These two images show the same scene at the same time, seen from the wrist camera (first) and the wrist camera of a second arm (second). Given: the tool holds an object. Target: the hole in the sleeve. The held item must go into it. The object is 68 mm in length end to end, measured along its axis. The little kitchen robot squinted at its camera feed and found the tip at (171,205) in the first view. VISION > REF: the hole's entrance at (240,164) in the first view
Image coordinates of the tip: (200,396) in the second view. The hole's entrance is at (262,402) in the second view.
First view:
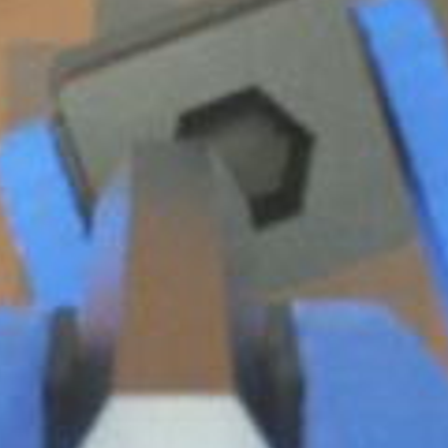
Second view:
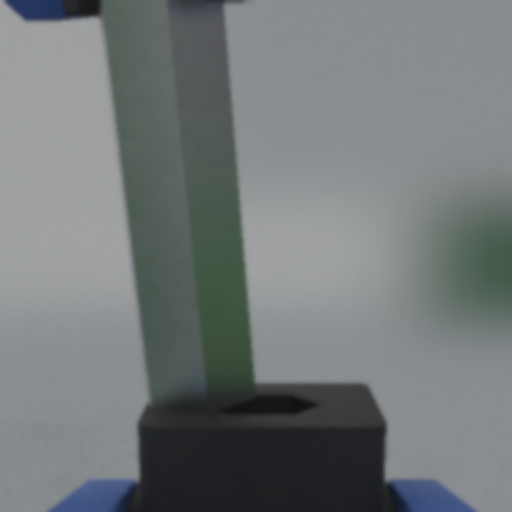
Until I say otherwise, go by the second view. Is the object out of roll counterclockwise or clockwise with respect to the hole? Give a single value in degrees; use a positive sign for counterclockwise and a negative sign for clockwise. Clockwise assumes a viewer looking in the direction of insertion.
-20
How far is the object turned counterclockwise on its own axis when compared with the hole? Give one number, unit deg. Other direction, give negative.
-20
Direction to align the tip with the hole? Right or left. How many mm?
7.4 mm right
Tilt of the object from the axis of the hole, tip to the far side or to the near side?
Far side
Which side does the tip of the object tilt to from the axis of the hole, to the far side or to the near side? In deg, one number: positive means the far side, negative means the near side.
5
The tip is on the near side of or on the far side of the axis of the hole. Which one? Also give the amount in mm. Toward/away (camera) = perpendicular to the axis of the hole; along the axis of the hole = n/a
0.9 mm to the near side
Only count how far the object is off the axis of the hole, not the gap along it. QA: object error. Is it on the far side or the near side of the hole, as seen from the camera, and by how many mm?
Near side, 0.9 mm
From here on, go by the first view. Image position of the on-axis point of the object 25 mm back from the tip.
(172,283)
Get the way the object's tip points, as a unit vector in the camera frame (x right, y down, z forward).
[-0.01, -0.34, 0.94]
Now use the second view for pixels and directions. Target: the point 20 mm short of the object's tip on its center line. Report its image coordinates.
(182,223)
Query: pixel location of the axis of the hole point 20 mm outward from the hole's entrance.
(262,230)
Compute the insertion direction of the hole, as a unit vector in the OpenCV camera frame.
[0.00, 0.95, 0.31]
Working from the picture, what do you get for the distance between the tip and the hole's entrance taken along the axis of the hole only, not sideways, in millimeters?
1.0
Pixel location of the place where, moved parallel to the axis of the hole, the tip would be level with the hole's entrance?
(200,404)
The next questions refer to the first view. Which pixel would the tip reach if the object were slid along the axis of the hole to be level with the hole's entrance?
(171,203)
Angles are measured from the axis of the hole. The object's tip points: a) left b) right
b
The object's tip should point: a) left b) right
a
